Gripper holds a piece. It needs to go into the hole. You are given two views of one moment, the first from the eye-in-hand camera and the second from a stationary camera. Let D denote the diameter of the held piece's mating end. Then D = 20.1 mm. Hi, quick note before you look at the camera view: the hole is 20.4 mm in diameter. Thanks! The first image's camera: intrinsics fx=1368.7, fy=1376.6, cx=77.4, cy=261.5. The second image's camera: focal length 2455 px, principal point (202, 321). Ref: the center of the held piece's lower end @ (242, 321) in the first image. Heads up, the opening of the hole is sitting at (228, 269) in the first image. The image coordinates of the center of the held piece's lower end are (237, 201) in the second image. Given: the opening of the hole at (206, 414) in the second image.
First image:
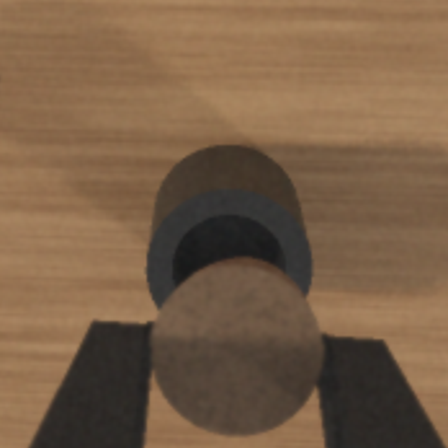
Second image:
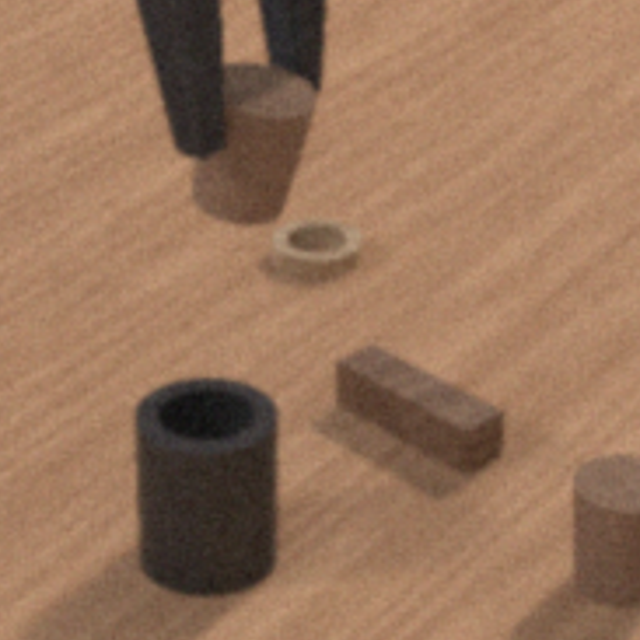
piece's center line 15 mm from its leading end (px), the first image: (238, 338)
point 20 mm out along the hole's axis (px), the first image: (230, 306)
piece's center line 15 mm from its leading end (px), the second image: (251, 134)
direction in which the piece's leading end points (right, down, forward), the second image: [-0.18, 0.82, 0.54]
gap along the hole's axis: 52.0 mm
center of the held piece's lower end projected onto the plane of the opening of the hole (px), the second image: (239, 430)
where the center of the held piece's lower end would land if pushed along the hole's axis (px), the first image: (235, 220)

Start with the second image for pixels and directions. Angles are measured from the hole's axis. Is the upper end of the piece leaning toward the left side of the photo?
No

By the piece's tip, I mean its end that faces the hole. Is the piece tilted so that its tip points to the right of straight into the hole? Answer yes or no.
no

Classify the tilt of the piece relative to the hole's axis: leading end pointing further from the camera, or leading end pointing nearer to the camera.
further

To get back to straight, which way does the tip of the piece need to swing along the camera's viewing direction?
Toward the camera

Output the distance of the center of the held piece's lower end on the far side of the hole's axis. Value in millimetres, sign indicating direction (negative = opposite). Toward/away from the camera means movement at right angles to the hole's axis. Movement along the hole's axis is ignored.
-6.2

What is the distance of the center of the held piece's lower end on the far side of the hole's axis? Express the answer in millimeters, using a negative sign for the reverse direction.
-6.2
